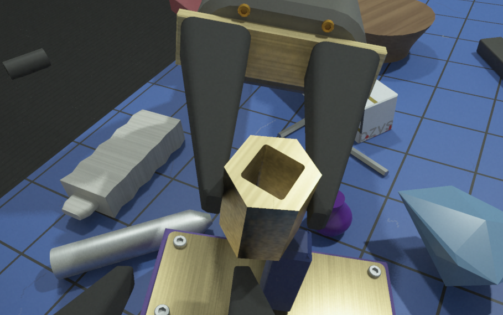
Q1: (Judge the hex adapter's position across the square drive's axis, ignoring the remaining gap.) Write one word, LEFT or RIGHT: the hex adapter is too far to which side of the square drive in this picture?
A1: LEFT
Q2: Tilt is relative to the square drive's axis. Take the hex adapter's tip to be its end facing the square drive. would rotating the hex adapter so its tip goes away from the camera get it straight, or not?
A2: no
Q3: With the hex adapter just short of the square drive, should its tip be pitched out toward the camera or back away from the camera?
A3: Out toward the camera
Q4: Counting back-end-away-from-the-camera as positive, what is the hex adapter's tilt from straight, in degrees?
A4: -12 degrees
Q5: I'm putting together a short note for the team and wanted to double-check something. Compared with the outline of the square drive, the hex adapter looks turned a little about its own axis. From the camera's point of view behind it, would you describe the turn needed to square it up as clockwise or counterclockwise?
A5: Counterclockwise
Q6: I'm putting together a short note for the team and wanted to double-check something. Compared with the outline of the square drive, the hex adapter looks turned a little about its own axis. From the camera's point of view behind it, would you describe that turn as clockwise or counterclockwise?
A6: Clockwise
